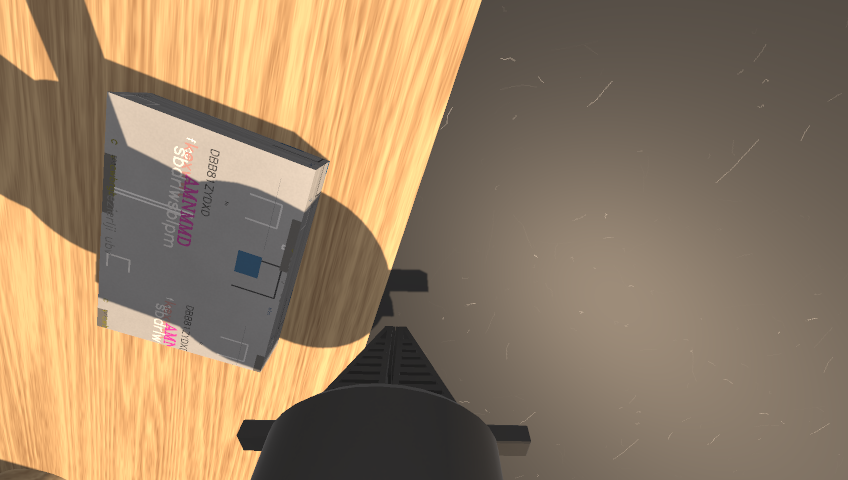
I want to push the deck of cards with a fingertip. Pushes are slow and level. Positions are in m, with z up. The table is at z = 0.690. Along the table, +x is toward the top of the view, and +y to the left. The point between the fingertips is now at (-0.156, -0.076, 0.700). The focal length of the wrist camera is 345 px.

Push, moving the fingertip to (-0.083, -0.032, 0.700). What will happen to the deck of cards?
It slides, and turns counterclockwise by about 25° (seen from above).

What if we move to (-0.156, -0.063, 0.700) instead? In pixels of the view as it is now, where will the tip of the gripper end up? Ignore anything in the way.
(367, 332)

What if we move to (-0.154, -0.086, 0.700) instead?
(418, 328)
